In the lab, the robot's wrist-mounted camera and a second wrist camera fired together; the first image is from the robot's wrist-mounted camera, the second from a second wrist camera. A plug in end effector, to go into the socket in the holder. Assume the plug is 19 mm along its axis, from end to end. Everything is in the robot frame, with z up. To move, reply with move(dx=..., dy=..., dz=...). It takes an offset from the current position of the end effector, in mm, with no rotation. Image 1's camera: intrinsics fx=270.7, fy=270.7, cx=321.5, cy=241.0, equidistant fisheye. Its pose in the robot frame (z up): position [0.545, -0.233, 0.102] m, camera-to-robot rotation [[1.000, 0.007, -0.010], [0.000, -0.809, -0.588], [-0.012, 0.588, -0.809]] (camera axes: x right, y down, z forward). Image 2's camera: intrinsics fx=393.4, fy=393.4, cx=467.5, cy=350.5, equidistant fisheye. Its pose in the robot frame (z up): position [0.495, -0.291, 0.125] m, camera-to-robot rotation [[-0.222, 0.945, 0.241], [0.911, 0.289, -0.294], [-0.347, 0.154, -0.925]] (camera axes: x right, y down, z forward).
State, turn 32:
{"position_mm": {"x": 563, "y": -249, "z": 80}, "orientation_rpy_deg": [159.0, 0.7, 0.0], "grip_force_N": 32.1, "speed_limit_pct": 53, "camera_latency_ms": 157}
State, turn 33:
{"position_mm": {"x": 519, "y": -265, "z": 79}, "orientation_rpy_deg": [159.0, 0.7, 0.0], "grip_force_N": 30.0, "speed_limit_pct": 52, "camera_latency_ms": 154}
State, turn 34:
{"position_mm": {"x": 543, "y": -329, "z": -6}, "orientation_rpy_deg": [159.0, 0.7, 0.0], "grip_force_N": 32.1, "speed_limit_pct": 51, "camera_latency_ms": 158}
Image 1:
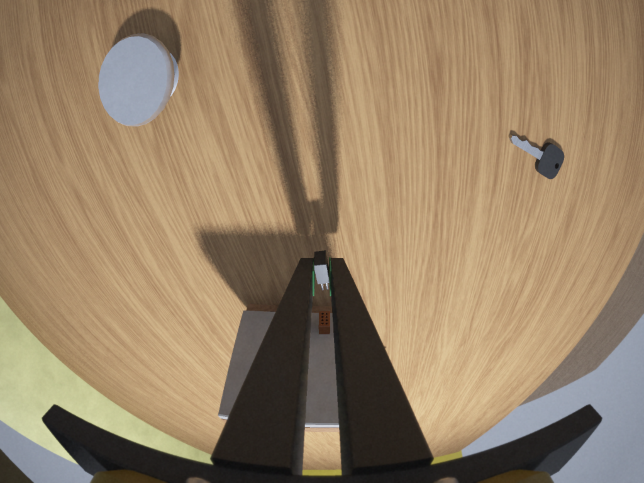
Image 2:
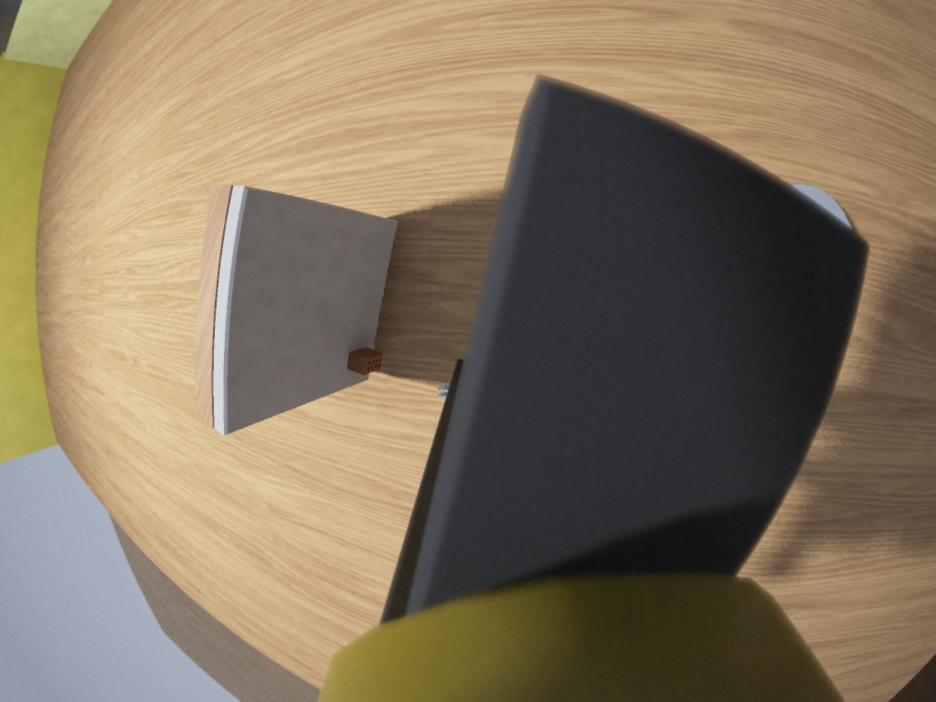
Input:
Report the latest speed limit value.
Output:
51%
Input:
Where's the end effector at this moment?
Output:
{"x": 543, "y": -329, "z": -6}
